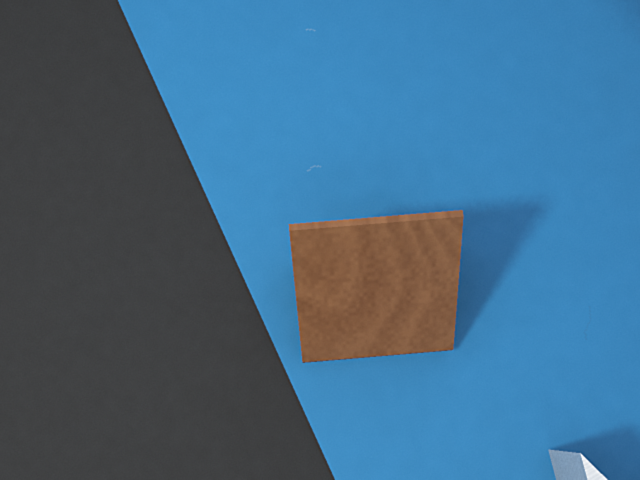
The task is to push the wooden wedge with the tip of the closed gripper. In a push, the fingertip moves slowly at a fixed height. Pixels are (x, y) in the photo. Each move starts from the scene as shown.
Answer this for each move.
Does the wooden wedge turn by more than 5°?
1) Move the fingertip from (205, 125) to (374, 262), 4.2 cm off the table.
Yes
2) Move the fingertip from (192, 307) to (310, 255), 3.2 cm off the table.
Yes
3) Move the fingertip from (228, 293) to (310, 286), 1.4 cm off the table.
No
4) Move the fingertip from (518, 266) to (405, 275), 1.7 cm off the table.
No
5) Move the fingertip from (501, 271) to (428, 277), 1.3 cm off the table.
No
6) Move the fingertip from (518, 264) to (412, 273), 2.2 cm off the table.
No
